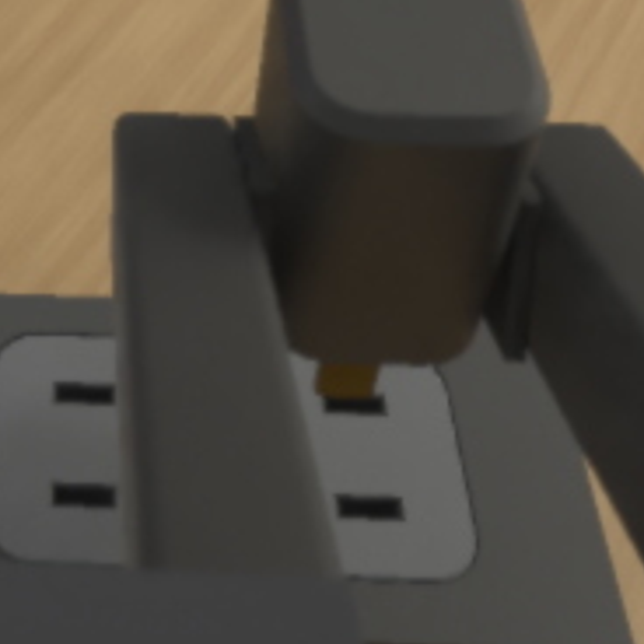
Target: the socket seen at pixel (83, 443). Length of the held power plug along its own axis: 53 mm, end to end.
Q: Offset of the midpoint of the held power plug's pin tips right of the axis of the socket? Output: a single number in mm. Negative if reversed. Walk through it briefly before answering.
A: Leading end at (334, 340), socket at (83, 443)
Gap along the axis ≈ 15.0 mm
Pushed straight in, it lands at (319, 410)
Its miss has a component of 230.5 px right
Scale that way ≈ 8.57 px/mm
Offset = 230.5 / 8.57 = 26.9 mm
So: 26.9
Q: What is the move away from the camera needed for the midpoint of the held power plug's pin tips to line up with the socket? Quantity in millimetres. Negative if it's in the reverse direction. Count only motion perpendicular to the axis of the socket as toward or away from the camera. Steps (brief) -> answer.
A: Leading end at (334, 340), socket at (83, 443)
Gap along the axis ≈ 15.0 mm
Pushed straight in, it lands at (319, 410)
Its miss has a component of 79.3 px farther from the camera
Scale that way ≈ 7.78 px/mm
Offset = 79.3 / 7.78 = 10.2 mm
So: -10.2
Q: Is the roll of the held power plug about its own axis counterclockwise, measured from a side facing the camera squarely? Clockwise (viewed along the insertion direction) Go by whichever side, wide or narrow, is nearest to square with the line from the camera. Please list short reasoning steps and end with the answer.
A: Across its leading end, its midline runs from (306, 339) to (363, 341)
Square to the camera, that would run from (307, 332) to (362, 349)
So it's rolled about 18° counterclockwise
So: Yes
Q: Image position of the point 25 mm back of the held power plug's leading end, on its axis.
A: (365, 204)
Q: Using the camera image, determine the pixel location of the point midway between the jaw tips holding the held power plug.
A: (356, 193)
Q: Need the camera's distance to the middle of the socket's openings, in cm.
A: 18.7 cm
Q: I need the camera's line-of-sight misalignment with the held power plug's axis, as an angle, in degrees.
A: 34
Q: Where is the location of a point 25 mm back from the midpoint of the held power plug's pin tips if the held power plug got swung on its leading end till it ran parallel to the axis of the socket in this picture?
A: (365, 204)
